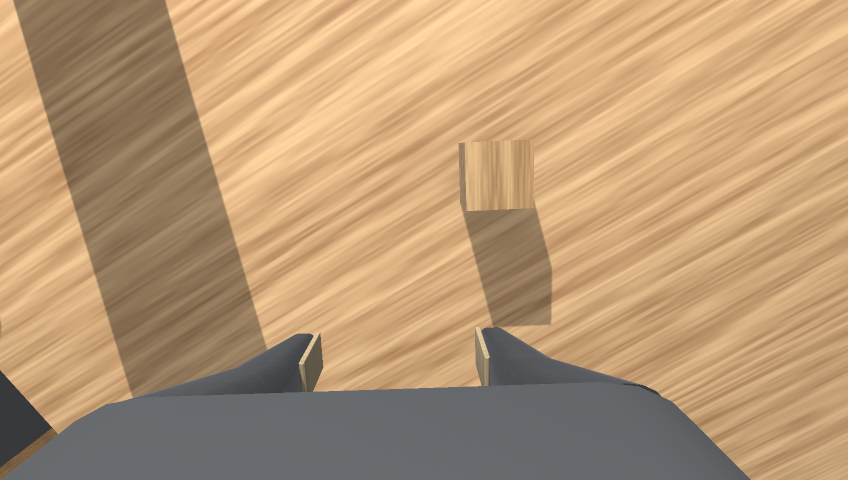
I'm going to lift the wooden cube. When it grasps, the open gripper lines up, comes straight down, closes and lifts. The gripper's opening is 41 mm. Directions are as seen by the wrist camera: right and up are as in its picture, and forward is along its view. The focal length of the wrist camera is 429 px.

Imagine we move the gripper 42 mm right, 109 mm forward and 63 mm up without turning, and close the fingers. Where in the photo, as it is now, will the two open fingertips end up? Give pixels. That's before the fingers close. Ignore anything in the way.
[452, 175] and [530, 173]

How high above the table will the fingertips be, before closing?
13 mm

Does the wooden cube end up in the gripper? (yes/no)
yes
